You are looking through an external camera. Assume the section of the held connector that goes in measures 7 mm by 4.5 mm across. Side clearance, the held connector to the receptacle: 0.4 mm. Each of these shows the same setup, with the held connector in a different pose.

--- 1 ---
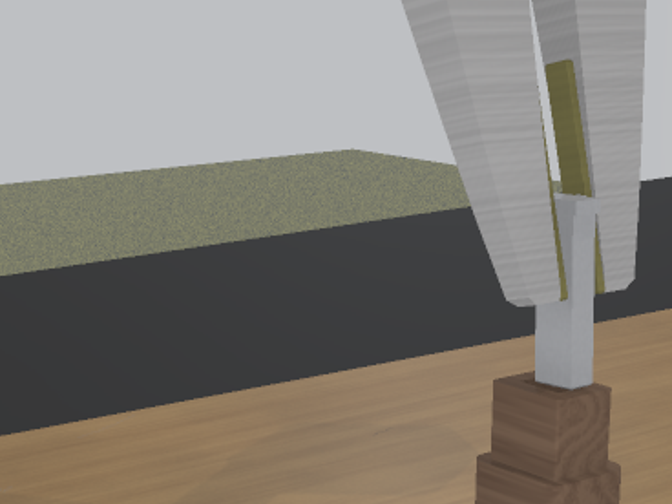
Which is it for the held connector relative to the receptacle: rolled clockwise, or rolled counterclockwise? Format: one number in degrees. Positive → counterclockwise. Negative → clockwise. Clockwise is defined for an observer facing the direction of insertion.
1
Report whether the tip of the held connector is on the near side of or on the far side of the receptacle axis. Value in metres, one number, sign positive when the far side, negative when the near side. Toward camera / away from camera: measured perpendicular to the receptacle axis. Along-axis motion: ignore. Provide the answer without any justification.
-0.0007
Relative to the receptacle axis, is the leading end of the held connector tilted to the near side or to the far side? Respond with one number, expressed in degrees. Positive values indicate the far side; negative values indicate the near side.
-2
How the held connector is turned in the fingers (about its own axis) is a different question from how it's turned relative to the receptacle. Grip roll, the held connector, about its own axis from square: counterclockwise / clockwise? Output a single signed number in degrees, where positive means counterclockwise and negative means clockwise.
0
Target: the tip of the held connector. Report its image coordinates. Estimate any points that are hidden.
(563, 383)
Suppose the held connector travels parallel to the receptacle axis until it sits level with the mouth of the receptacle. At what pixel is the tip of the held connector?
(563, 385)
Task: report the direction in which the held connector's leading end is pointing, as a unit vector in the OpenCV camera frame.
[-0.01, 0.98, 0.21]

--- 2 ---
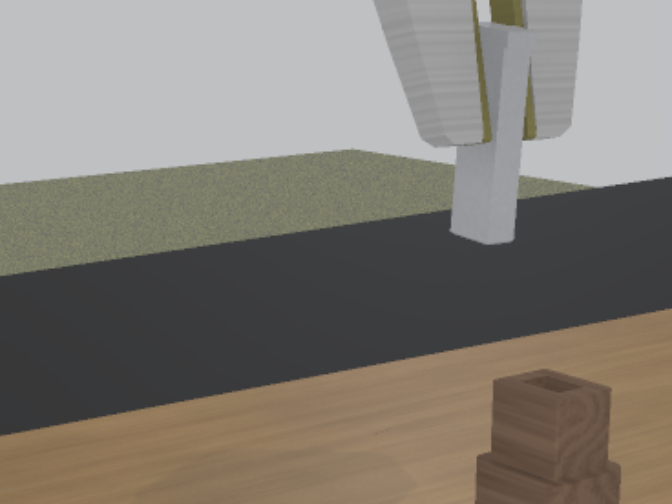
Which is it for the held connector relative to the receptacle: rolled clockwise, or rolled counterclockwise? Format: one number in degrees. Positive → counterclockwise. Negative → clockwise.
0
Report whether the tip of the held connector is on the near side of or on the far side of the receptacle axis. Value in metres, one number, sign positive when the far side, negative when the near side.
-0.0205
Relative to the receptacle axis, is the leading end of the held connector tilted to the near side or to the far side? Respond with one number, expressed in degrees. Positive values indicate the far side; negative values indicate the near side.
3
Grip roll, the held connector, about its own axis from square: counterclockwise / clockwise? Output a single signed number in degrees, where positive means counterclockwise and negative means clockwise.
0
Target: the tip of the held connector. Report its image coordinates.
(481, 238)
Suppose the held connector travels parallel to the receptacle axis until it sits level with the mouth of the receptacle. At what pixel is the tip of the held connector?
(475, 422)
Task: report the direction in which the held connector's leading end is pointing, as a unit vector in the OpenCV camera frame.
[-0.10, 0.96, 0.28]
